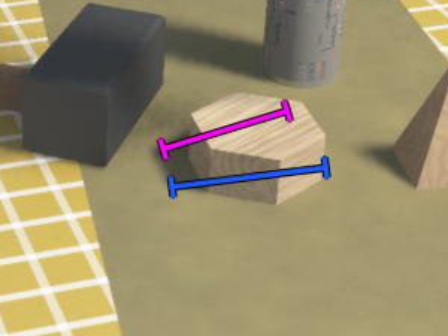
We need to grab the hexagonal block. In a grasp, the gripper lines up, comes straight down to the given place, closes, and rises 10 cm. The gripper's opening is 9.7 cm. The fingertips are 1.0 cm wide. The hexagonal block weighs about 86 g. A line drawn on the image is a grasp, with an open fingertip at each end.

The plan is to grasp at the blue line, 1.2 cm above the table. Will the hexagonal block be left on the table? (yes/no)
yes
